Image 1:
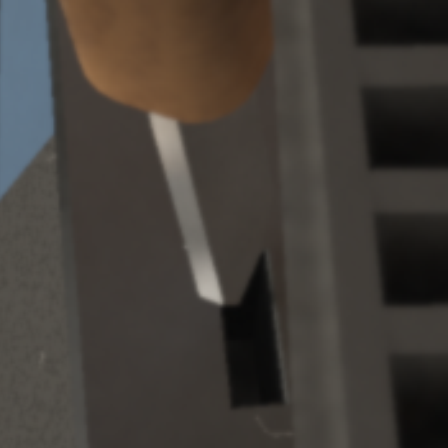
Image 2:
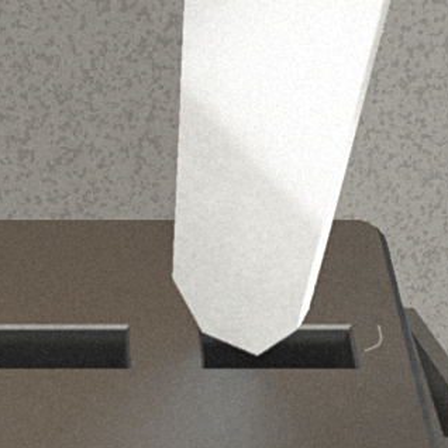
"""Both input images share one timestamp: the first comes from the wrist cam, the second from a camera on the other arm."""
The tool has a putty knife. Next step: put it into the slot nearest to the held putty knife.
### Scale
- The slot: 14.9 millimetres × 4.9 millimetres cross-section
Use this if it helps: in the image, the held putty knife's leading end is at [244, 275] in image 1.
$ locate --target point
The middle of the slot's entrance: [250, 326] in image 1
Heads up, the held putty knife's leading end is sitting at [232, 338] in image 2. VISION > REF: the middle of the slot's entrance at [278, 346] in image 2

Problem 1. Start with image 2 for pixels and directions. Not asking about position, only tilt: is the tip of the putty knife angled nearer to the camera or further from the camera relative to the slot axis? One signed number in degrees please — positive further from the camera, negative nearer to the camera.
8
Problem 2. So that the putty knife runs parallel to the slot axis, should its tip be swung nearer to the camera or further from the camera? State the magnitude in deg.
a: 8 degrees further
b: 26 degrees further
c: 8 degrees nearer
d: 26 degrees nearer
c
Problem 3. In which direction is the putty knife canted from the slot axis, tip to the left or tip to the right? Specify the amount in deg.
right, 2 degrees
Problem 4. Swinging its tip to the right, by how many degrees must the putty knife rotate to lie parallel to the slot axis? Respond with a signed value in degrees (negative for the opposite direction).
-2
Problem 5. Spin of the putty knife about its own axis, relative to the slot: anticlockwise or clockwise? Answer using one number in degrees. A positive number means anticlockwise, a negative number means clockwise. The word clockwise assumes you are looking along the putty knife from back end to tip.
-29
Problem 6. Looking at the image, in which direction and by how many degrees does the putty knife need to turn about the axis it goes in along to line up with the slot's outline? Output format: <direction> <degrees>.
counterclockwise 29
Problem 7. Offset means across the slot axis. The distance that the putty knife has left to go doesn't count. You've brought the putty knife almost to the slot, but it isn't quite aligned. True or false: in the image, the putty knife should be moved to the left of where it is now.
False
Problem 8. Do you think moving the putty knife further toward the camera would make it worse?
Yes
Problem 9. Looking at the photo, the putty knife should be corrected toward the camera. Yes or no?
No
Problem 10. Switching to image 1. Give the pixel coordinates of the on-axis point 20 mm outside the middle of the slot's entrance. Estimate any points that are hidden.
[260, 257]
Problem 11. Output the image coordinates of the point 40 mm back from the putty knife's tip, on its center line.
[201, 82]
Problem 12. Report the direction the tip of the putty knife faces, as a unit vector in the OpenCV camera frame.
[0.14, 0.59, 0.80]
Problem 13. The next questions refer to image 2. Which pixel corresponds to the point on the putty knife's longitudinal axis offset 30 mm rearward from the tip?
[265, 120]
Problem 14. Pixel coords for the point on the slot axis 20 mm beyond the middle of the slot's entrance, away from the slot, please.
[321, 198]
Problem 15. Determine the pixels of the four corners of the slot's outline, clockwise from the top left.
[201, 327], [348, 327], [356, 366], [205, 366]
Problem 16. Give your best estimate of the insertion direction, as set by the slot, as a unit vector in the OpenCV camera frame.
[0.00, 0.55, 0.84]
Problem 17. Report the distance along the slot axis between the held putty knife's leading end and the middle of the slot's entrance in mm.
1.4 mm
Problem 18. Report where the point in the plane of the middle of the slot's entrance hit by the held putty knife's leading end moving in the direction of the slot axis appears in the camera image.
[230, 347]
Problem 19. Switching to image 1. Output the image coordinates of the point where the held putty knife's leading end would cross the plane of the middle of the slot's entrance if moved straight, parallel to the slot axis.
[243, 279]
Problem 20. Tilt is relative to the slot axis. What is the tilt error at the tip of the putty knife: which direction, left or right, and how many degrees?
Right, 8°
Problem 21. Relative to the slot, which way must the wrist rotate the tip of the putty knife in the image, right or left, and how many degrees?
Left, 8 degrees
